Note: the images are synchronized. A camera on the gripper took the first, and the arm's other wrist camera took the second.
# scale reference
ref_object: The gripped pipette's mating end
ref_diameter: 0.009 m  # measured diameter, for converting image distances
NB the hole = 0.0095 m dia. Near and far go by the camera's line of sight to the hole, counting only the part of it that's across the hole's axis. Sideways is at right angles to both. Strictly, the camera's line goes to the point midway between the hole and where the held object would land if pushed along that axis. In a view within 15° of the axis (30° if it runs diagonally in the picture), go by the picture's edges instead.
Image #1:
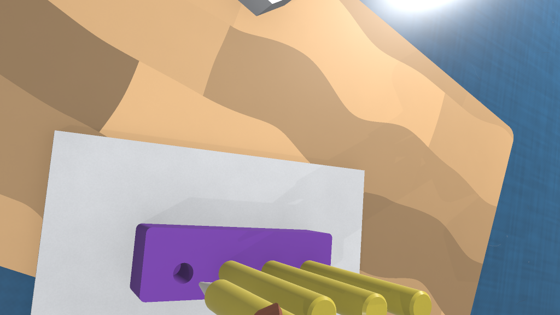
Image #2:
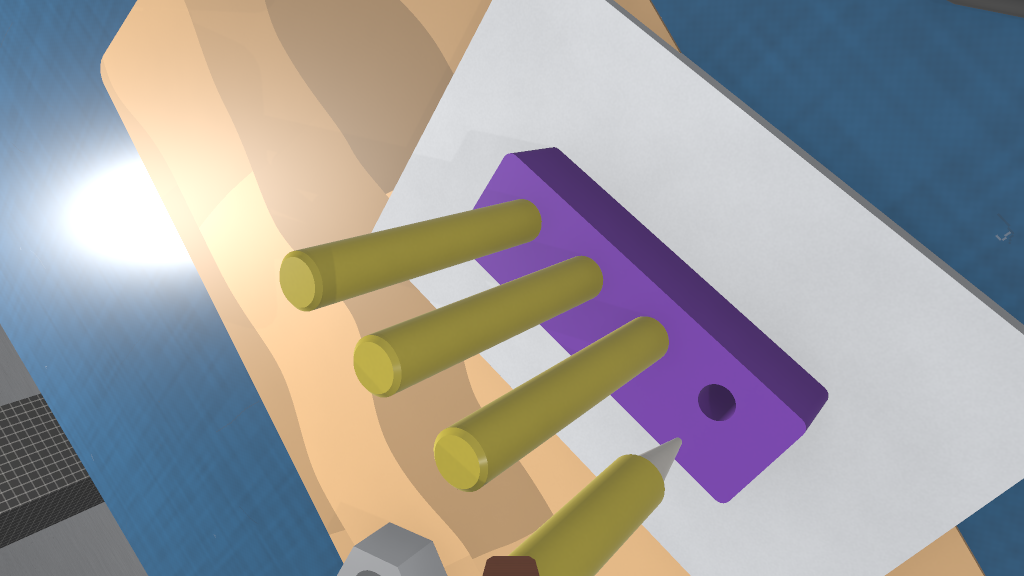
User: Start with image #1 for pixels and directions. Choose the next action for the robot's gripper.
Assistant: It's lined up and straight, so guide it straight in.
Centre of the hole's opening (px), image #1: [183, 273]
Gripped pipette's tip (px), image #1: [200, 284]
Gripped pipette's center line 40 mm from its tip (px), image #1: [240, 308]
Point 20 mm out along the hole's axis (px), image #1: [197, 281]
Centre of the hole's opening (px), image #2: [716, 402]
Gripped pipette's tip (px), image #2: [678, 441]
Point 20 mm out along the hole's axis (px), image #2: [685, 432]
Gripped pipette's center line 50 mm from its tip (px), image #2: [564, 554]
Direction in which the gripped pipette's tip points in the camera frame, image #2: [0.55, -0.22, 0.80]
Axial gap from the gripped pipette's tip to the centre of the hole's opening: 25 mm
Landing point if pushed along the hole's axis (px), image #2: [717, 403]
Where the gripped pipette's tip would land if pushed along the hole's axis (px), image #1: [182, 273]
